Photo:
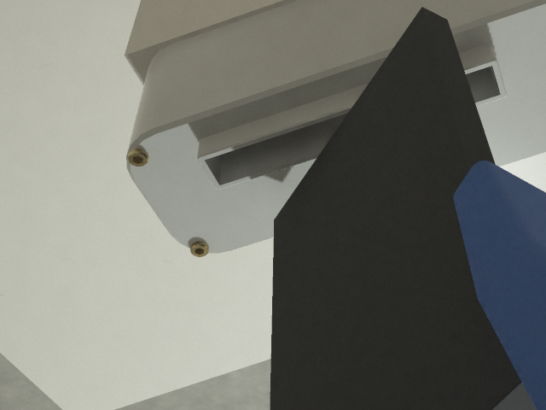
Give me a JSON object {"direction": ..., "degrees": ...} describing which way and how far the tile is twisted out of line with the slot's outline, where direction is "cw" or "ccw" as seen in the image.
{"direction": "ccw", "degrees": 41}
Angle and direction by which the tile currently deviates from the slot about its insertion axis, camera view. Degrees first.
41° counterclockwise
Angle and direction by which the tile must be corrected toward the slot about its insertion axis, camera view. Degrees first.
41° clockwise
